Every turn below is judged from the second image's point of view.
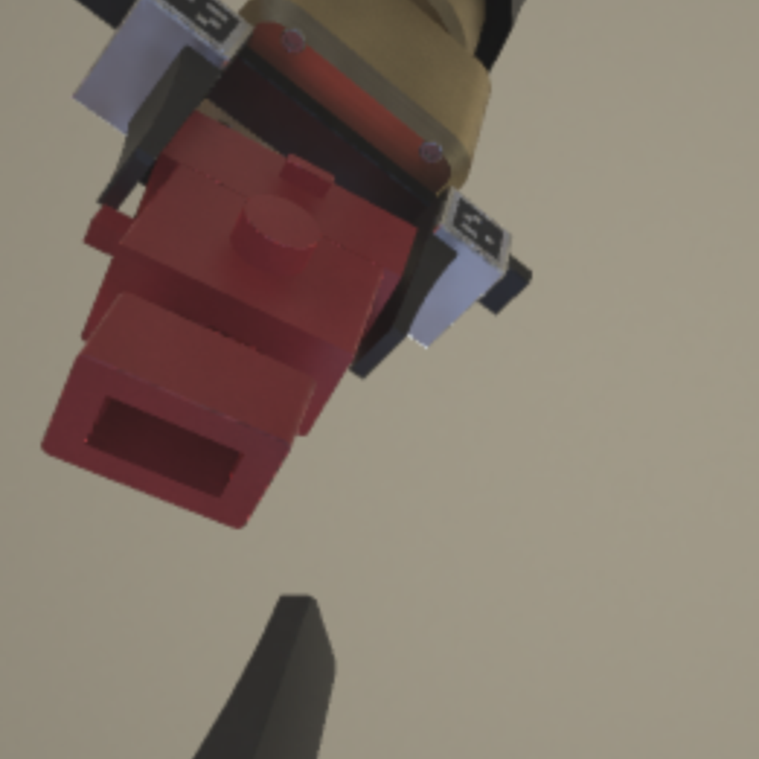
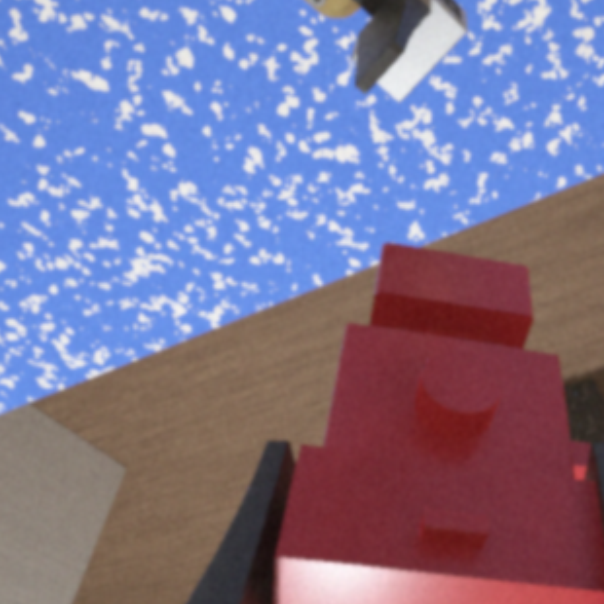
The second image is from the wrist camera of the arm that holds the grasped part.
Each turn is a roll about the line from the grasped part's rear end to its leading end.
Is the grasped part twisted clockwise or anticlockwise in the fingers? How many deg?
clockwise, 11.1 degrees
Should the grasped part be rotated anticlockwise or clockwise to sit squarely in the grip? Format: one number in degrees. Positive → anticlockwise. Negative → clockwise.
11.1
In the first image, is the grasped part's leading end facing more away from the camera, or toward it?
toward
